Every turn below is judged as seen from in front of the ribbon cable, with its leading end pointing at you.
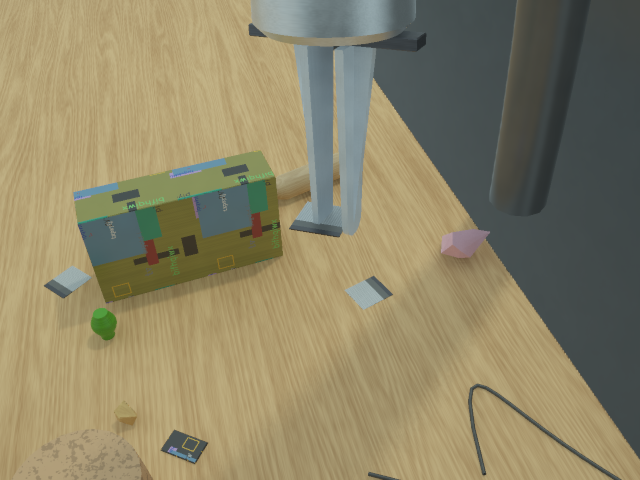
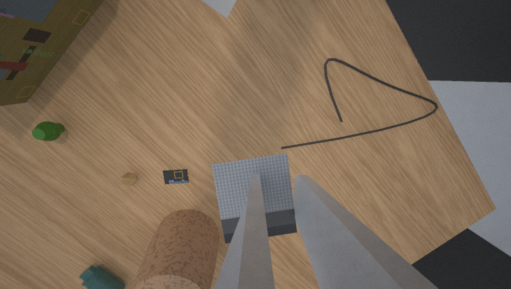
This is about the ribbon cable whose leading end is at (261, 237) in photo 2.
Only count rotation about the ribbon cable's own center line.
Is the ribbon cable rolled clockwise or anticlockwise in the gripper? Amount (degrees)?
Clockwise, 2 deg
